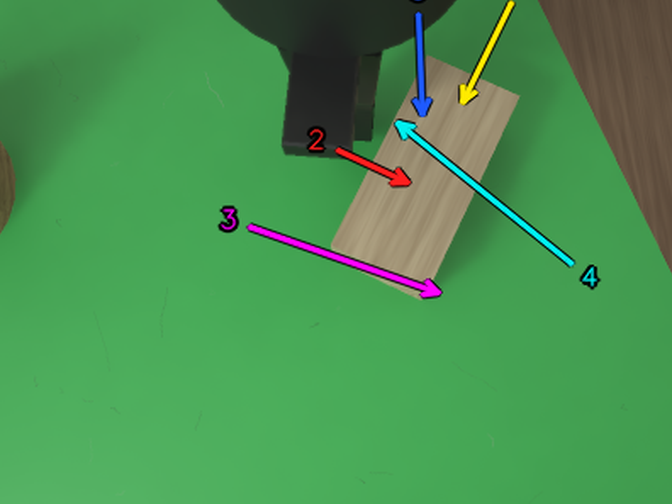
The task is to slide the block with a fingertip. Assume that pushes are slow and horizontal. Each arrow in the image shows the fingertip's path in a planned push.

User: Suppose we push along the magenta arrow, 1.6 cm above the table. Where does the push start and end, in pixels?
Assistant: From (250, 227) to (438, 292)

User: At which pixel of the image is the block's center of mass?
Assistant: (424, 180)

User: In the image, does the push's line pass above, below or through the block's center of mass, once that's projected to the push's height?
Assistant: Below it

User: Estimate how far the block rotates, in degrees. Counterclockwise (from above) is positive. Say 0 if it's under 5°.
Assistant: 46
